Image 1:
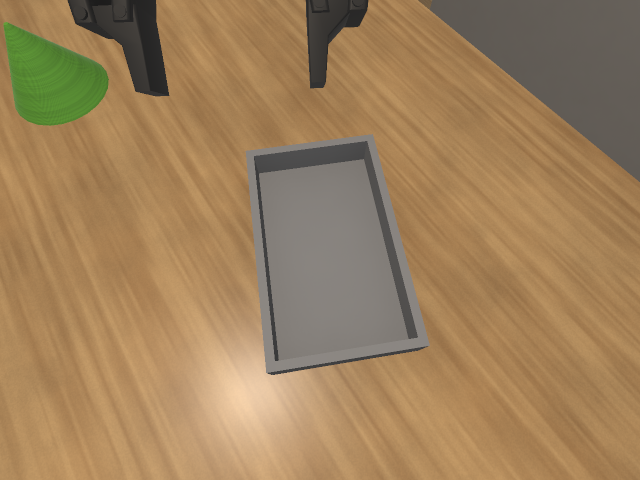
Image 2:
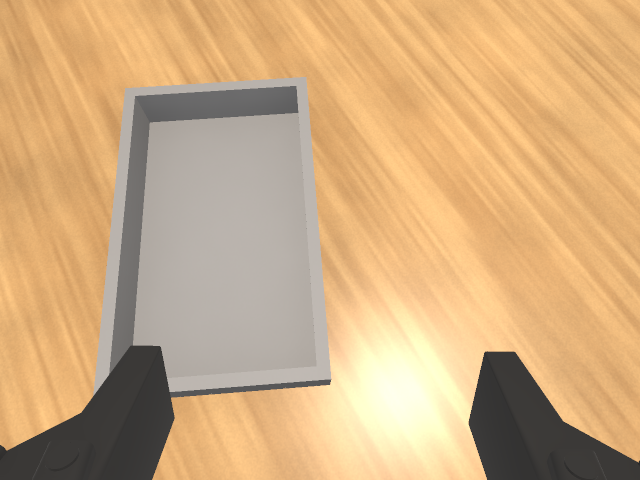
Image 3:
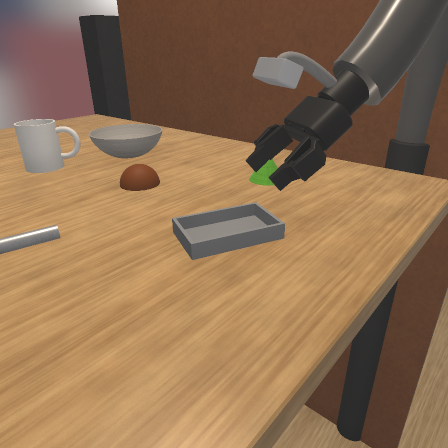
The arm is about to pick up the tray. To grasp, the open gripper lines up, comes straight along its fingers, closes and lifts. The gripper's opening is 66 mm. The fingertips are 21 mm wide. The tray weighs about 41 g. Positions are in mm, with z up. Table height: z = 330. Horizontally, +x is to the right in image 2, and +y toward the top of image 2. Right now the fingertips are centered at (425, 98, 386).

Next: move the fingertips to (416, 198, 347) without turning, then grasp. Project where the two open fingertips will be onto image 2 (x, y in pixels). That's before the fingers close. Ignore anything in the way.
(209, 113) and (385, 115)

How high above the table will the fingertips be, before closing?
17 mm

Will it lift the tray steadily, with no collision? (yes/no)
yes

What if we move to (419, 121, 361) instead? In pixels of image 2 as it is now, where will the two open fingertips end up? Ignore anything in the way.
(185, 304) and (418, 308)
